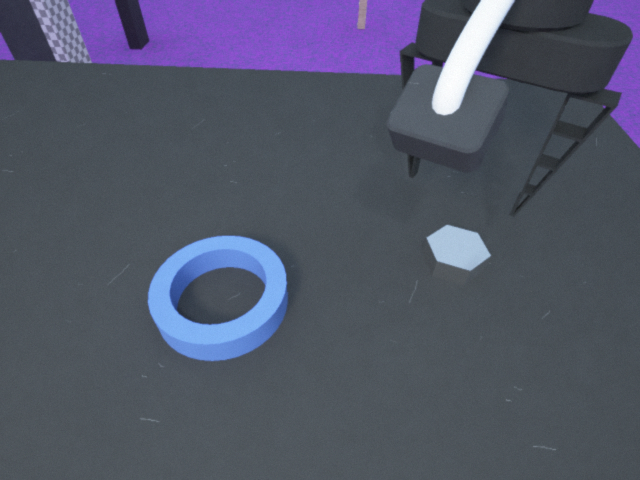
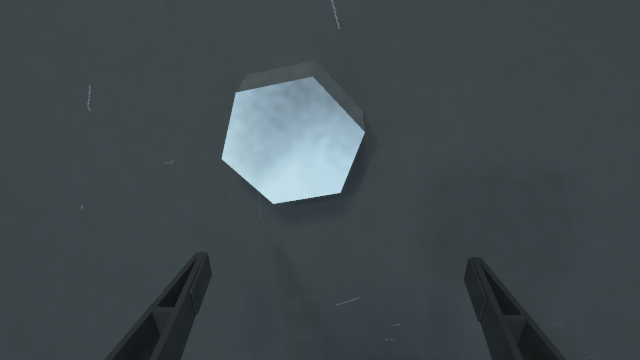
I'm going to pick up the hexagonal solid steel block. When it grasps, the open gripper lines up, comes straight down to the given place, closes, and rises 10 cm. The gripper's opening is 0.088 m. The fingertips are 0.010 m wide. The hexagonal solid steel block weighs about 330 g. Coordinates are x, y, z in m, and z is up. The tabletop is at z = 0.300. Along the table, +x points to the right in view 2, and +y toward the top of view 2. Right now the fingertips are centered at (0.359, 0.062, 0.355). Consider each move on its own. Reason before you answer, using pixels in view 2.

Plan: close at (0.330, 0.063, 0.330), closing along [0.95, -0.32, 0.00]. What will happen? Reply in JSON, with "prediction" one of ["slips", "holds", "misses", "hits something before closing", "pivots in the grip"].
Open fingertips: (150, 187) and (365, 250)
Their height above the table: 0.030 m
Way in: clear.
Between the pads: nothing. They close 0.010 m short of it.
Answer: {"prediction": "misses"}

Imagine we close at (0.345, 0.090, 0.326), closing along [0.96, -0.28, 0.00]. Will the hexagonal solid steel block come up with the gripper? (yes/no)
Open fingertips: (179, 119) and (409, 184)
Their height above the table: 0.026 m
Way in: clear.
Between the pads: nothing. They close 0.005 m short of it.
Answer: no

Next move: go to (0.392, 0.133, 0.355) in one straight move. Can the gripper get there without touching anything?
Path of the gripper's tip: (336, 266) to (469, 60)
Height above the table: 0.055 m to 0.055 m
Nothing is in the way.
Answer: Yes

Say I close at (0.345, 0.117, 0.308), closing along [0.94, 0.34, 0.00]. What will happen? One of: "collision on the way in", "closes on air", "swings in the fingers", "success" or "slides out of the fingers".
Open fingertips: (198, 105) and (419, 26)
Their height above the table: 0.008 m
Way in: clear.
The fingers overlap it by 0.012 m from their tips.
They meet a corner or a slope.
That's too steep for friction to hold.
Answer: slides out of the fingers

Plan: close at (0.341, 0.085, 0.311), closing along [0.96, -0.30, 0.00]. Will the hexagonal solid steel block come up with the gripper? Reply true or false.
Open fingertips: (184, 115) and (392, 176)
Their height above the table: 0.011 m
Way in: clear.
The fingers overlap it by 0.010 m from their tips.
Width at the pads: 0.048 m
Once gripped, the pads press on it head-on.
Weight: about 330 g
Center of mass: (293, 134), 0.006 m horizontally from the middle of where it's gripped
The pads can hold that.
Answer: true

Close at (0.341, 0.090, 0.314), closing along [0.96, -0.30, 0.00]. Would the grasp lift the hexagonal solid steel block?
Open fingertips: (181, 106) and (397, 170)
Their height above the table: 0.014 m
Way in: clear.
The fingers overlap it by 0.007 m from their tips.
Width at the pads: 0.048 m
Once gripped, the pads press on it head-on.
Weight: about 330 g
Center of mass: (293, 134), 0.001 m horizontally from the middle of where it's gripped
The pads can hold that.
Answer: Yes
